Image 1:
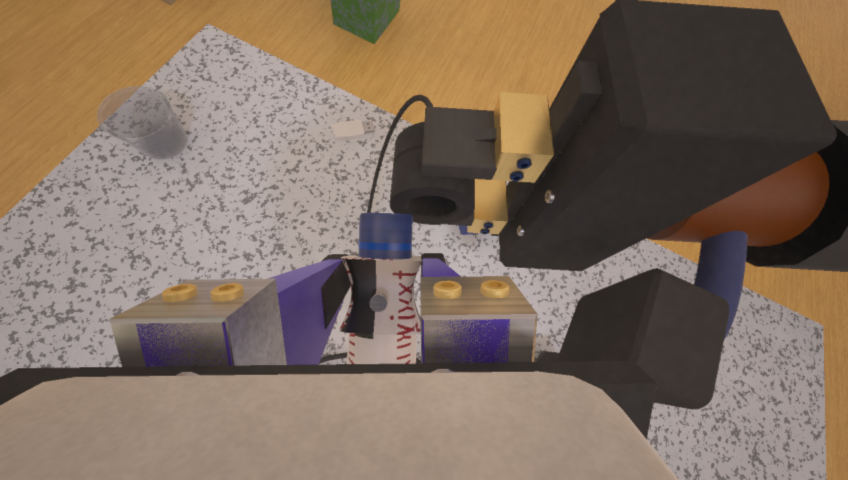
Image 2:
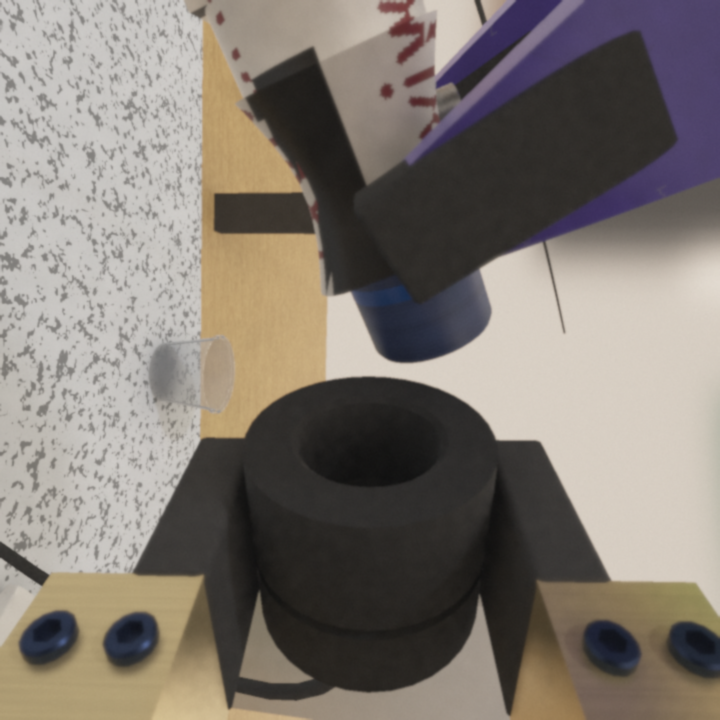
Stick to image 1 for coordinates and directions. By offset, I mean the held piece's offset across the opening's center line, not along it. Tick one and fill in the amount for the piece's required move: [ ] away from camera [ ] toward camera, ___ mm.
Away from camera, 9.8 mm
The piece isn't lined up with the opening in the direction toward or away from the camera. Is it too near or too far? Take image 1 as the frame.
Too near
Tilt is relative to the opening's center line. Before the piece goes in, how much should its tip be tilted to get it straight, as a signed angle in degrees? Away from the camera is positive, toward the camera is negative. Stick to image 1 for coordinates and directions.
+21.4°
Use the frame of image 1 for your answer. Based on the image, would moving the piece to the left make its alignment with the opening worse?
Yes
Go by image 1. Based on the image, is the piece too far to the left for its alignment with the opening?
Yes
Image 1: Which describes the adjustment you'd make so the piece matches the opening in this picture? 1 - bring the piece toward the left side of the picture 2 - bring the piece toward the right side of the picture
2
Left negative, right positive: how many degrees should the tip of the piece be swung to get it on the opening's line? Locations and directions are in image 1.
2.0°
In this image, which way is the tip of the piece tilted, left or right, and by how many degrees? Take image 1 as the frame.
Left, 2.0 degrees
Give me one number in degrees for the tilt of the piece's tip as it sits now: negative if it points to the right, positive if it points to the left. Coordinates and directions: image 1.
+2.0°
